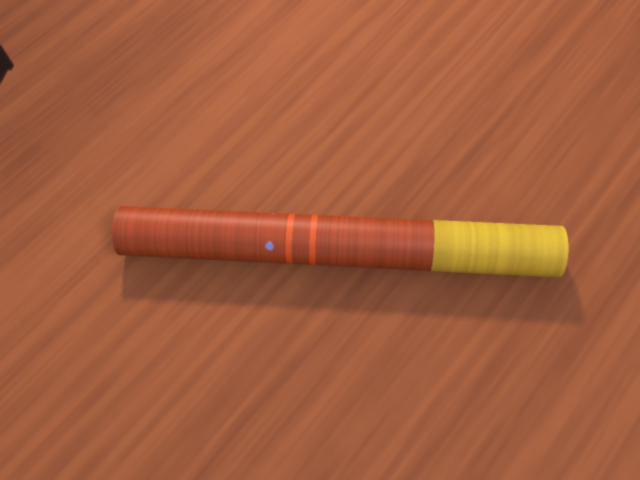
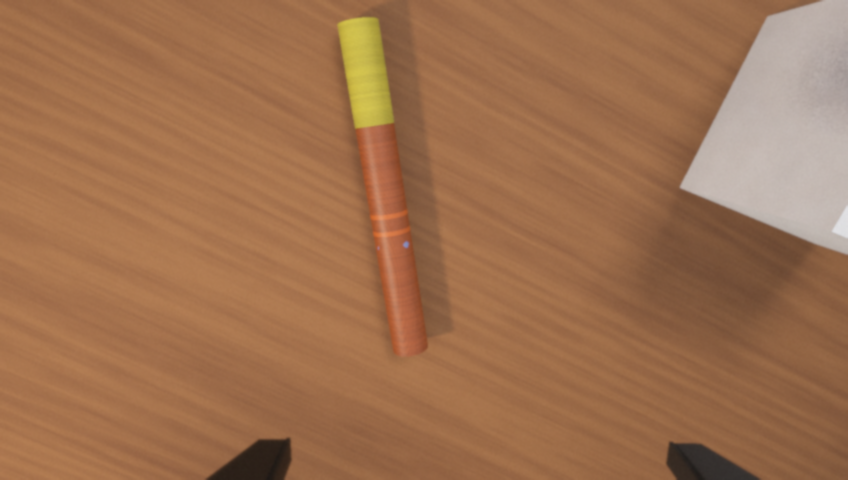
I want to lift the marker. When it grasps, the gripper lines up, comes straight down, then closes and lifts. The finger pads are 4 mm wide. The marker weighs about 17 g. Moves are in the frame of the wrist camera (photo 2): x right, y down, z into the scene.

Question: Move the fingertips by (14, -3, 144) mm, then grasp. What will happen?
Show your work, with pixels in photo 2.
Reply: Open fingertips: (404, 311) and (546, 313)
Their height above the table: 10 mm
Way in: a finger hits the marker at (403, 312).
Answer: A finger hits the marker on the way in.

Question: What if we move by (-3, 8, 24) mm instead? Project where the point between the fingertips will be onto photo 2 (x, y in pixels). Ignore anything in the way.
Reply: (451, 443)

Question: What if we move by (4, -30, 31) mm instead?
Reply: (484, 262)

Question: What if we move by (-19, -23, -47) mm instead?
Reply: (298, 392)

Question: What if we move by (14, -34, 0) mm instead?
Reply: (563, 246)

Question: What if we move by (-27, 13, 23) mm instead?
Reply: (337, 469)

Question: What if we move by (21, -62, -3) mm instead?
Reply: (613, 78)

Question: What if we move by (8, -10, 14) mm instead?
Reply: (513, 371)
